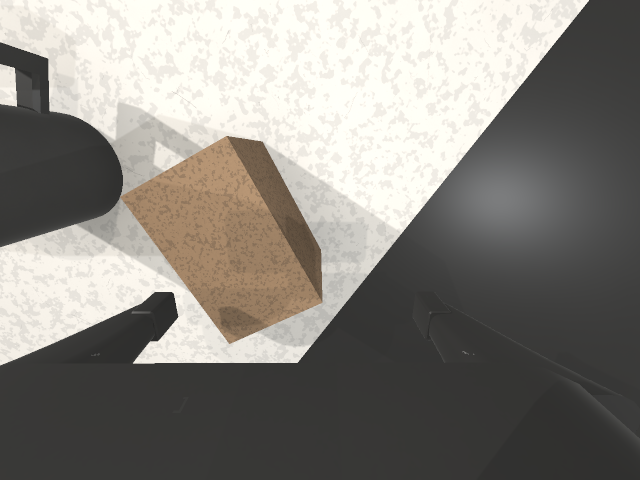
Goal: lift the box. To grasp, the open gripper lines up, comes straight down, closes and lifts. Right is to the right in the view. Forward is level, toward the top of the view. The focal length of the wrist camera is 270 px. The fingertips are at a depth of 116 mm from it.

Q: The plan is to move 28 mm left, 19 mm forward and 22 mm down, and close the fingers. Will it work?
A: Yes.
